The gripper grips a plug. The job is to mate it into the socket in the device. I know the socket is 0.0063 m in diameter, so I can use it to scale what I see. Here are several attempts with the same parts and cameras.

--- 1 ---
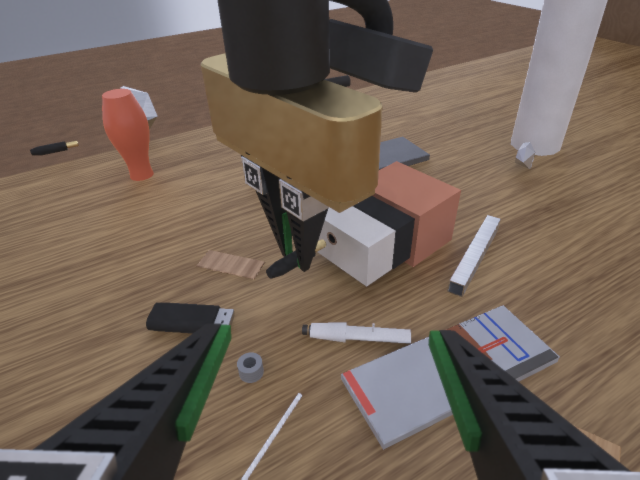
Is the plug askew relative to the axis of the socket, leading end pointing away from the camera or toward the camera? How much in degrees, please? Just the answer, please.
0 degrees
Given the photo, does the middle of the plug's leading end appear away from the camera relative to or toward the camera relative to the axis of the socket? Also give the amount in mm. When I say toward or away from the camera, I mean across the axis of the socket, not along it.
0 mm

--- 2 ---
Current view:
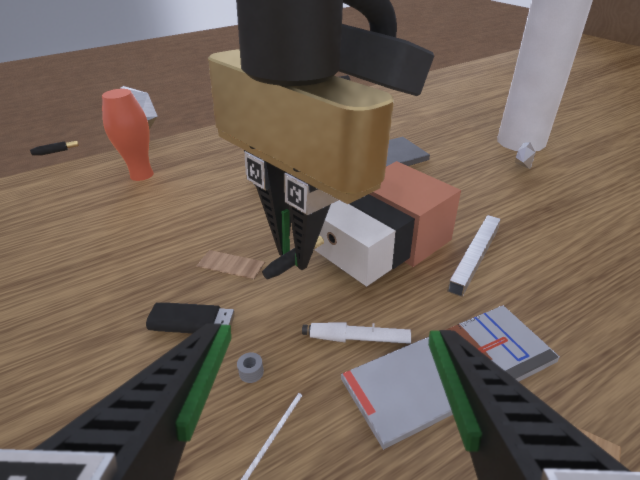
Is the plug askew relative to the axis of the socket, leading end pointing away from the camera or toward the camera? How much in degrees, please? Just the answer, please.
toward, 7 degrees
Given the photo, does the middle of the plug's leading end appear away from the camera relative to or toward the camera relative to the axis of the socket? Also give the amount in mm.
toward, 3 mm

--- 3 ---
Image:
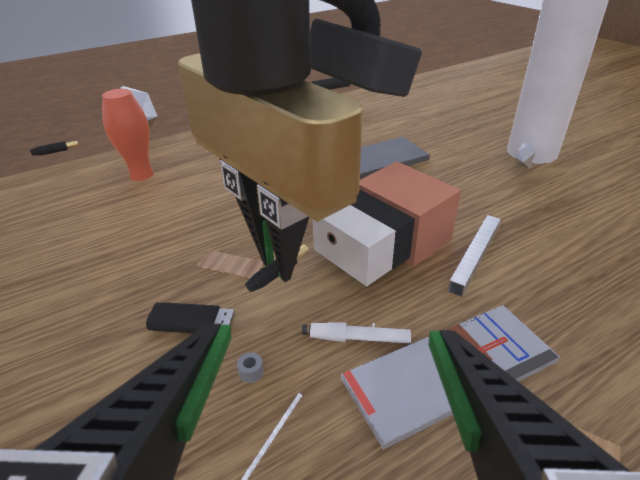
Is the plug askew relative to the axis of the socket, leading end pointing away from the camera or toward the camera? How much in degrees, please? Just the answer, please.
toward, 4 degrees
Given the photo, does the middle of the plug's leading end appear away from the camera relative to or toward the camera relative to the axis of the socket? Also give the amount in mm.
toward, 6 mm

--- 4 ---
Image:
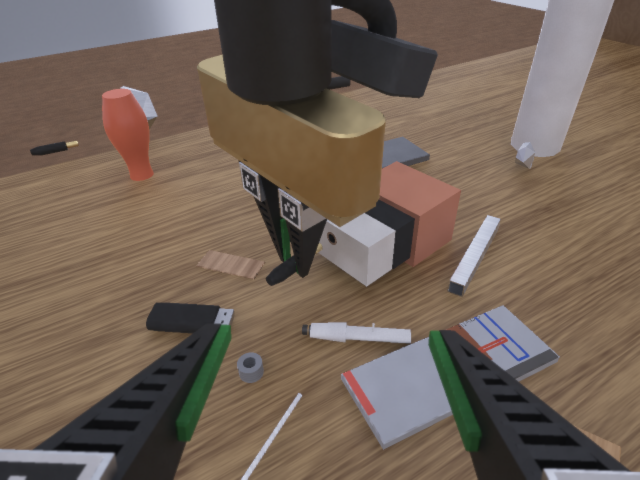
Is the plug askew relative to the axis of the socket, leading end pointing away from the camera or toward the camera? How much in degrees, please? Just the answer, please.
away, 4 degrees
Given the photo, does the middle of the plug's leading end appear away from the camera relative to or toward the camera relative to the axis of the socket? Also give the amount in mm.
0 mm

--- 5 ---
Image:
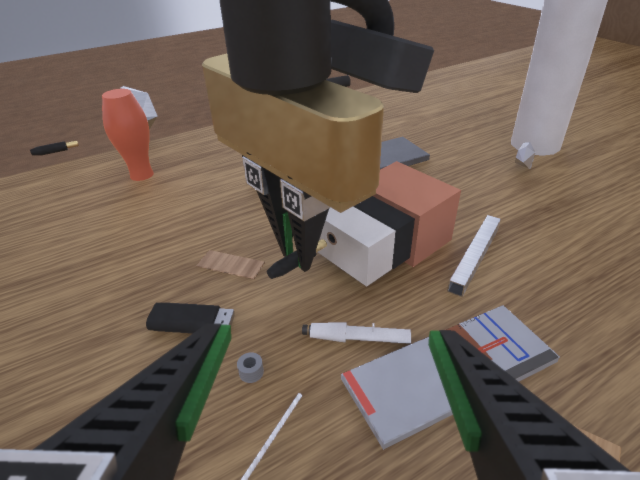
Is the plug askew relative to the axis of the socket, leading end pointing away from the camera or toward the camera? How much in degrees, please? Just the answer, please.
0 degrees
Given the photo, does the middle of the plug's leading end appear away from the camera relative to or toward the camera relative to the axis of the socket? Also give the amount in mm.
0 mm

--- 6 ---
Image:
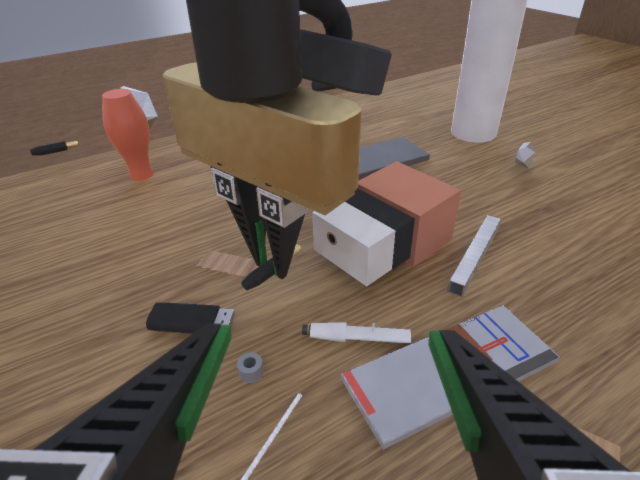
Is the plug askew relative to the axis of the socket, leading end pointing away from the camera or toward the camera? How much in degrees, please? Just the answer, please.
toward, 2 degrees
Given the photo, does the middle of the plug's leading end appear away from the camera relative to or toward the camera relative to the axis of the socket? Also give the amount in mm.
away, 5 mm

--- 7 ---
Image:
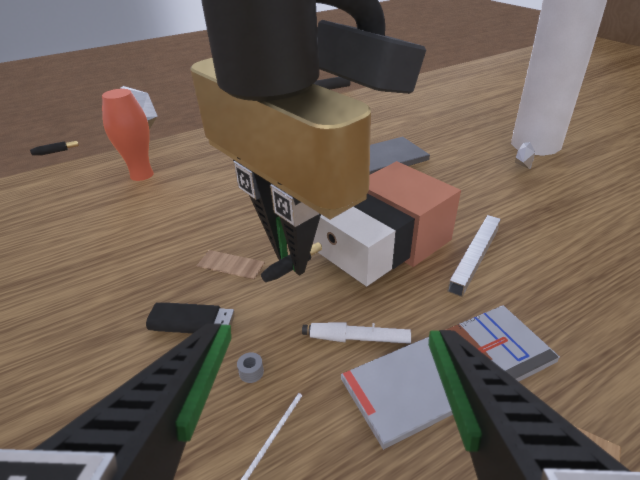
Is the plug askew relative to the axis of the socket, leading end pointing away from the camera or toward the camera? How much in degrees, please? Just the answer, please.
0 degrees

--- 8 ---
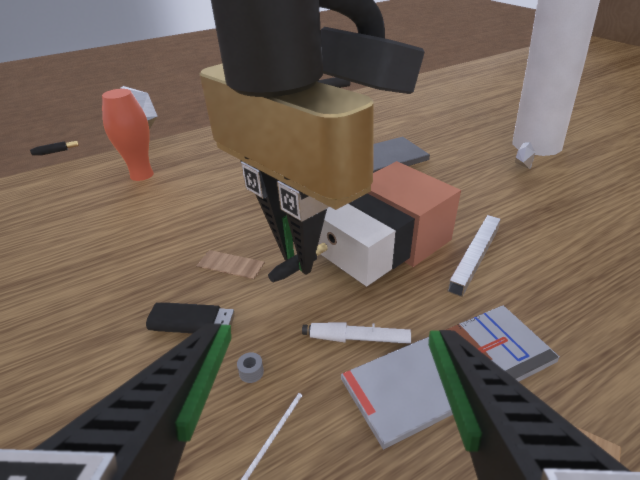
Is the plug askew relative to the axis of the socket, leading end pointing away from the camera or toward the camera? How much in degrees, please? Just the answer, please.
0 degrees
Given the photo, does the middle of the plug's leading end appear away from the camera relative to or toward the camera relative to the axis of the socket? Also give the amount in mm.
away, 2 mm
